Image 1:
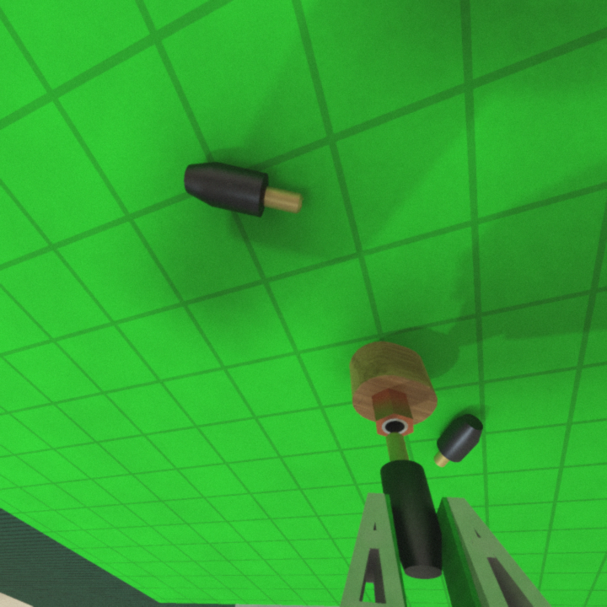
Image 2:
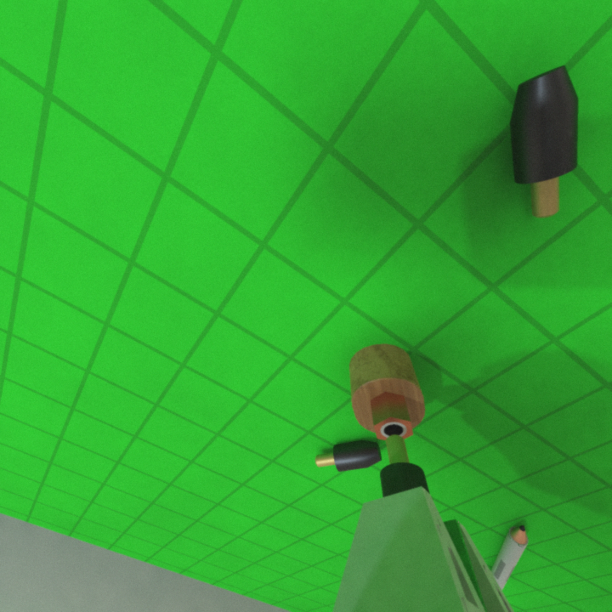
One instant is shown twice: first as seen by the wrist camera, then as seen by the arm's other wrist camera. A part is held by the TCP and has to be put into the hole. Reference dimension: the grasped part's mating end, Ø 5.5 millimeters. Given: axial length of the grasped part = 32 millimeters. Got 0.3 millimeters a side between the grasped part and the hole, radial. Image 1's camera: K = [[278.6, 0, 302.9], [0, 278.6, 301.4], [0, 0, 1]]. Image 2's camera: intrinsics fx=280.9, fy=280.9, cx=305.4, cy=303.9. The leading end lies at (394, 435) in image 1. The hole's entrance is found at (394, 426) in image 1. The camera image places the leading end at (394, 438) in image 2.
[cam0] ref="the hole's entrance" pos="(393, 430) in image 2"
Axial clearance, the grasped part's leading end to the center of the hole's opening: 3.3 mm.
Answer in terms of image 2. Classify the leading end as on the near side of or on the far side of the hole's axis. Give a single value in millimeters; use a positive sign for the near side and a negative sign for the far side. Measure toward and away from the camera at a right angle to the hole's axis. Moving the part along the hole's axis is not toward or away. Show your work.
Image 2: leading end at (394, 438), hole at (393, 430)
Image 1: leading end at (394, 435), hole at (394, 426)
Let g be the gap along the axis, d the offset away from image 2's camera, and s the offset to the right in image 2
s ≈ -0.2 mm
In image 2 it looks 2.2 mm out along the axis: 0.82 g + 0.58 d = 2.2
In image 1 it looks -0.7 mm across the axis (right is positive): 0.81 d + 0.59 s = -0.7
Solving: g = 3.2 mm, d = -0.7 mm
Answer: 0.7
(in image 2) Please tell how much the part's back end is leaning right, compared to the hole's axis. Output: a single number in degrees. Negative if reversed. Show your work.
Leading end at (394, 438)
10 mm back along its center line: (401, 471)
If it were straight, that would be at (401, 471)
The difference has a component of 0.0 px left
At about 3.69 px/mm, that's 0.0 / 3.69 = 0.0 mm
Its back end leans asin(0.0 / 10) = 0° that way
Answer: 0
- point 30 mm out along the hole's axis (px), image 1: (420, 542)
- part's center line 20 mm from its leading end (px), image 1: (409, 508)
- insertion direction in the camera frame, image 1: [0.09, -0.51, 0.86]
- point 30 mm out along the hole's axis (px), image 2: (417, 546)
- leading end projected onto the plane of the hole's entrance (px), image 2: (392, 428)
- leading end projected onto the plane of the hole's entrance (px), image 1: (392, 426)
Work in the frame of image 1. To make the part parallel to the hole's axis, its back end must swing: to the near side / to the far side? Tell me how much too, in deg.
0°
